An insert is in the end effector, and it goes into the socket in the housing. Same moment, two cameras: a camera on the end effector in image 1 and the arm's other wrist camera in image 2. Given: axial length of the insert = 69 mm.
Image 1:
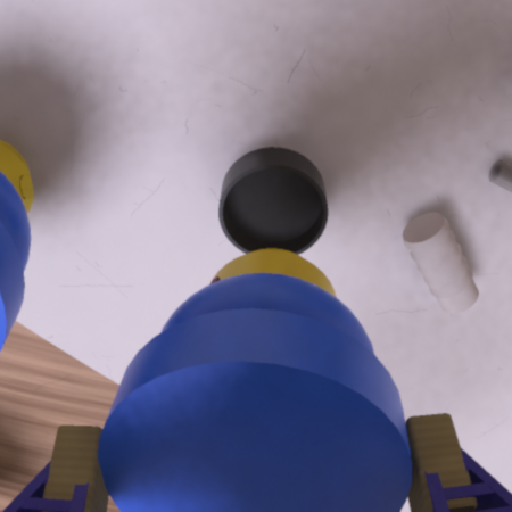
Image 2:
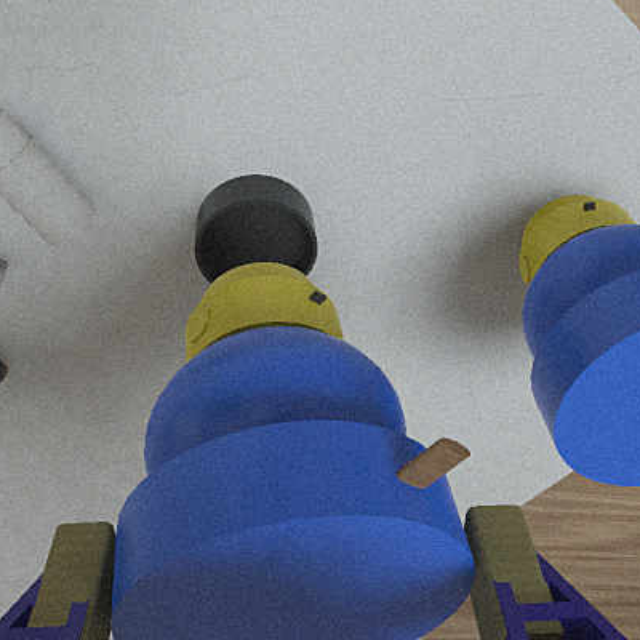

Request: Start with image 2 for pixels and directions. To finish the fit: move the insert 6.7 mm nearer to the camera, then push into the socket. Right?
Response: Not yet. That move goes the wrong way. Swing the insert's back end 3° to the left and 5° nearer to the camera, pivoting on its tip. Move the insert 6.7 mm further from the camera. Then slide it straight in.
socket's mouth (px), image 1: (273, 214)
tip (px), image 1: (273, 291)
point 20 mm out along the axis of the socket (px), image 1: (273, 250)
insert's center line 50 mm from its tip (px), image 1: (259, 417)
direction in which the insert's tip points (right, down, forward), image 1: [0.05, -0.37, 0.93]
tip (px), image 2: (259, 304)
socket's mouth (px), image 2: (256, 251)
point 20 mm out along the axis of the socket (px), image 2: (258, 299)
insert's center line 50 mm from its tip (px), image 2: (285, 503)
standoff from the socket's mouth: 30.2 mm
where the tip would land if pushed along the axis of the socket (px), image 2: (256, 231)
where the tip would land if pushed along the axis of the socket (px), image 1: (272, 233)
